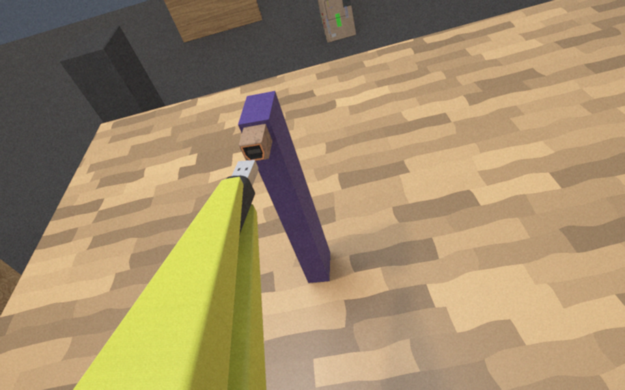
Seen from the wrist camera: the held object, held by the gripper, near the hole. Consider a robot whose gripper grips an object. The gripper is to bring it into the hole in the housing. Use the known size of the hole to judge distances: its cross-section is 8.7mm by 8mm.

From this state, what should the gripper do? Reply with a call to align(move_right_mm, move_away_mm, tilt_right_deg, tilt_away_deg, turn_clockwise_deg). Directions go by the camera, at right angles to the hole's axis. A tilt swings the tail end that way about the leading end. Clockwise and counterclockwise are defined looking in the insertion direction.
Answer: align(0.3, 3.2, 7, -4, 0)
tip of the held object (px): x=249, y=166
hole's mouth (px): x=253, y=152
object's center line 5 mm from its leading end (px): x=246, y=174
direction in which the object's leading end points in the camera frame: [0.18, -0.72, 0.67]
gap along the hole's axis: 13 mm
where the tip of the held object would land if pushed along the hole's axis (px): x=254, y=147
